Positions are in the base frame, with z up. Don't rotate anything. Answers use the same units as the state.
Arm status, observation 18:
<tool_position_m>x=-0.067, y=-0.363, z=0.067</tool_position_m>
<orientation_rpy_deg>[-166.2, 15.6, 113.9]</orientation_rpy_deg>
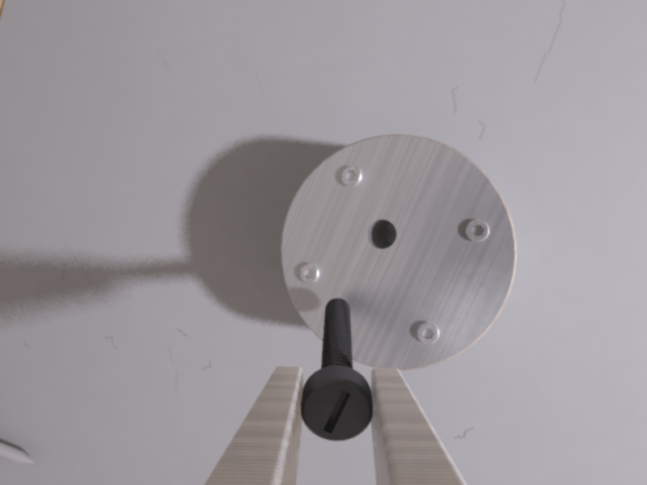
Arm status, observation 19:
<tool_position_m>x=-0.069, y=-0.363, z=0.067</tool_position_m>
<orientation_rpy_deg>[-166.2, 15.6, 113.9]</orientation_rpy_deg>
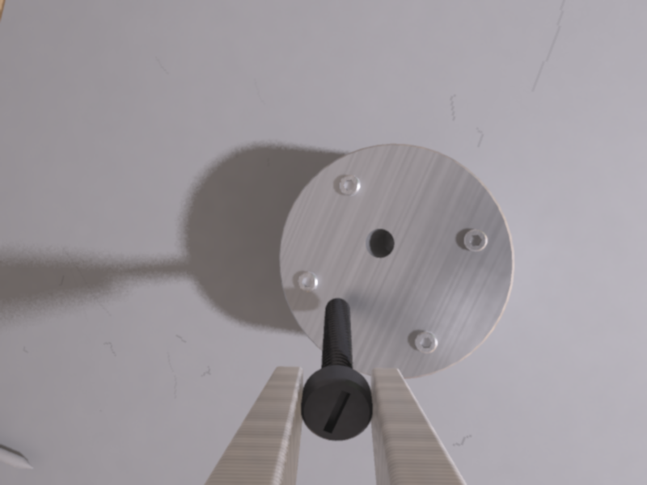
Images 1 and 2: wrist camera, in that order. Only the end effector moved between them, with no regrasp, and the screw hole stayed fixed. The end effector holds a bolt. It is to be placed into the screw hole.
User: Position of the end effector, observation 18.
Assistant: x=-0.067, y=-0.363, z=0.067
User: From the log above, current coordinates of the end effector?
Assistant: x=-0.069, y=-0.363, z=0.067
